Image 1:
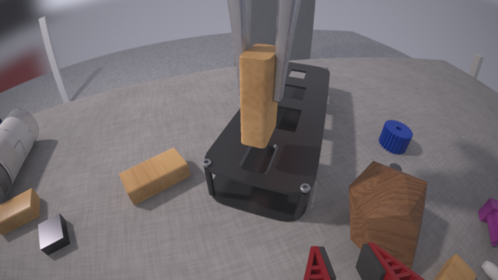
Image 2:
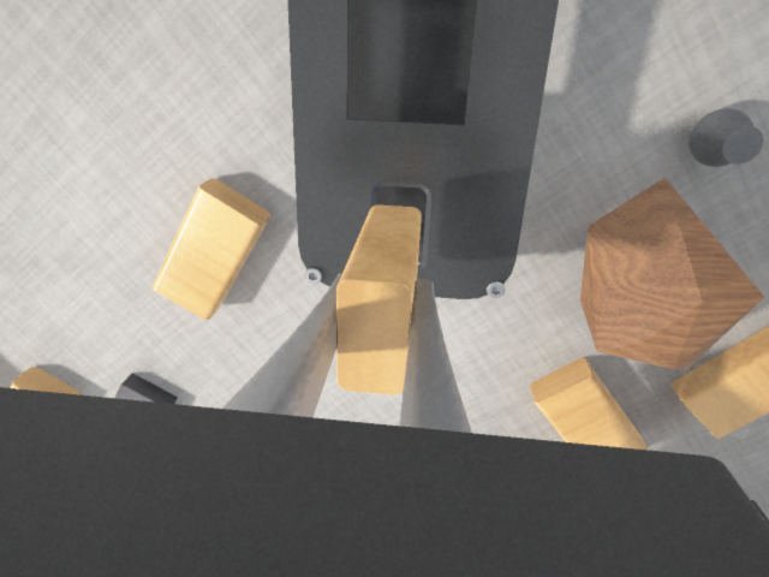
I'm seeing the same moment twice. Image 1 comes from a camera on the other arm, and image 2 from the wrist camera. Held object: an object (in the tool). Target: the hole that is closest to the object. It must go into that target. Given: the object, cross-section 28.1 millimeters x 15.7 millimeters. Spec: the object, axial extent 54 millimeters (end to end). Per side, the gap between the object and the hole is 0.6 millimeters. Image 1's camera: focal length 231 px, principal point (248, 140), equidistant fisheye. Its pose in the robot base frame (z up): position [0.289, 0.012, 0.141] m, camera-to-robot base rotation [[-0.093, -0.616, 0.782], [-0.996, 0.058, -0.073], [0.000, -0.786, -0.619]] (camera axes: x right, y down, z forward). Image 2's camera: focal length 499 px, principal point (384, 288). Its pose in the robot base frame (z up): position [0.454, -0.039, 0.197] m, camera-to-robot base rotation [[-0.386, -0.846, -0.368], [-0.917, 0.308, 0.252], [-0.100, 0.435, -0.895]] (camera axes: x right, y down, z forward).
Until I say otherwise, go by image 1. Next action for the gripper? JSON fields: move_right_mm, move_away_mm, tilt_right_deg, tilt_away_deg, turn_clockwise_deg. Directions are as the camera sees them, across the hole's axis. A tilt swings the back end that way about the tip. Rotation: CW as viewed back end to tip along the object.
{"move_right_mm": 0.5, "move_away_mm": -0.2, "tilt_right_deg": 0, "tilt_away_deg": 0, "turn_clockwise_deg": 0}
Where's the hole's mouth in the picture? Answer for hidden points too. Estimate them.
(259, 155)
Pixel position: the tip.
(259, 133)
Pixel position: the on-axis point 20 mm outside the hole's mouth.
(260, 132)
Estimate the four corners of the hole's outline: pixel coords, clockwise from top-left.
(254, 140), (276, 145), (264, 173), (240, 167)
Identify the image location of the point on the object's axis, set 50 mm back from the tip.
(261, 57)
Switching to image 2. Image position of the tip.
(393, 249)
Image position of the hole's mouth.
(399, 229)
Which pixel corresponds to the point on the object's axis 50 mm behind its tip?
(374, 332)
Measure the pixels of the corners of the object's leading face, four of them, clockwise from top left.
(369, 204), (421, 207), (415, 292), (367, 288)
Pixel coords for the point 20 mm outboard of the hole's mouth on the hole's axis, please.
(395, 251)
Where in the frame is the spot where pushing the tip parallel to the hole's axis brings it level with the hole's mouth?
(398, 229)
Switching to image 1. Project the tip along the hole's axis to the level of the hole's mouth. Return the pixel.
(258, 155)
